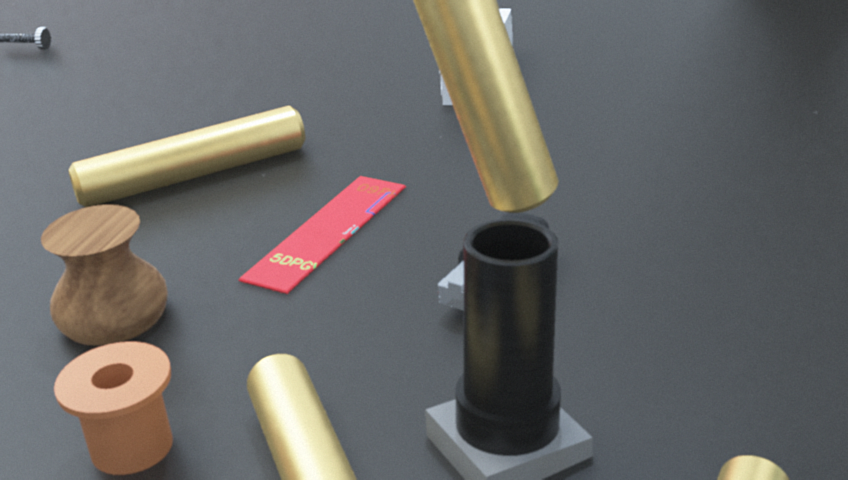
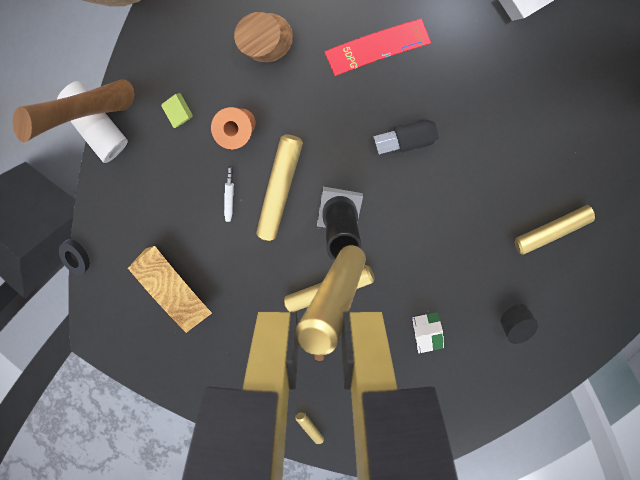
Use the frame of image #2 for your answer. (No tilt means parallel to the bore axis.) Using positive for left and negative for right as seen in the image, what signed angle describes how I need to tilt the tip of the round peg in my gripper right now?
13°

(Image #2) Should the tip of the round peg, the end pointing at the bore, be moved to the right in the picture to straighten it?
No

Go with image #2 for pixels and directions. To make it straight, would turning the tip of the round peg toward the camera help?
Yes

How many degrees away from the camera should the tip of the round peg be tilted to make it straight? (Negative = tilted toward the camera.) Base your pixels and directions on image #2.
-14°

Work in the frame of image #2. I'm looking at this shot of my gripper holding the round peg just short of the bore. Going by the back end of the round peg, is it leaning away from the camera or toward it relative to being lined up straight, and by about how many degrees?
Toward the camera, 14°

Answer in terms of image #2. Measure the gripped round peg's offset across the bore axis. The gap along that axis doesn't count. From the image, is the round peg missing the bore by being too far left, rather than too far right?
No

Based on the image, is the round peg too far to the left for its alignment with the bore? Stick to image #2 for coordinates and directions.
No

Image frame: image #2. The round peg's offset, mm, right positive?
4 mm

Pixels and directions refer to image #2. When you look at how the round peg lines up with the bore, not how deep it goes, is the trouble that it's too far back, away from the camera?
Yes
